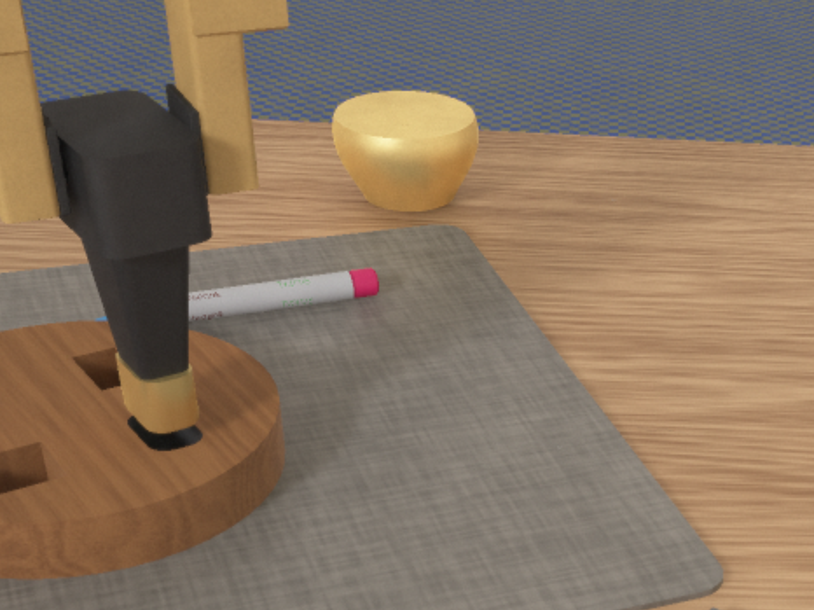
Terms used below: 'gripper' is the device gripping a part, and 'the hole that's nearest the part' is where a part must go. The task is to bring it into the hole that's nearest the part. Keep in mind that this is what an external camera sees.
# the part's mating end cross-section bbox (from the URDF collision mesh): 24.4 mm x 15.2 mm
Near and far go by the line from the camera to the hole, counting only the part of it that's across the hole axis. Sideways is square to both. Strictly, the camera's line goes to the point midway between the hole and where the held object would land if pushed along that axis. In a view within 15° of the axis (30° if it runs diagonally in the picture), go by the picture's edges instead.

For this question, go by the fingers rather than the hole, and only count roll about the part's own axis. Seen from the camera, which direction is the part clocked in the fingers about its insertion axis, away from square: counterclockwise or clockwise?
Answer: counterclockwise
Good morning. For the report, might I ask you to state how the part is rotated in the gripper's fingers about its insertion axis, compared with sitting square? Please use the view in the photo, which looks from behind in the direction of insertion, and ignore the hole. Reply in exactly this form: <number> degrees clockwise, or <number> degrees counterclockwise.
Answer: 6.7 degrees counterclockwise
